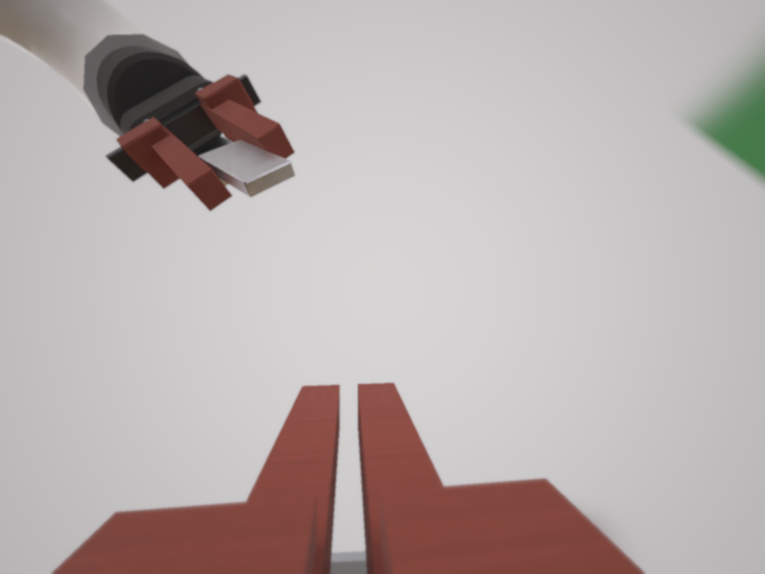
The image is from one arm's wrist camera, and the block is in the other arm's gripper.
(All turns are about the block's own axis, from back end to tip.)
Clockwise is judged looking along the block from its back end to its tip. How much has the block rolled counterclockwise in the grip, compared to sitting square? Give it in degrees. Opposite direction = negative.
+12

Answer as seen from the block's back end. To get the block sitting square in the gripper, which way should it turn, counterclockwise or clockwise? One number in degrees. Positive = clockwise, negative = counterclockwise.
+12

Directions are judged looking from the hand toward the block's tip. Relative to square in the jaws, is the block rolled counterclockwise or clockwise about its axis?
counterclockwise

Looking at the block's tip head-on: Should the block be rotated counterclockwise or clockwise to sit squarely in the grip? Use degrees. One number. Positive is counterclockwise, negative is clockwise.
+12
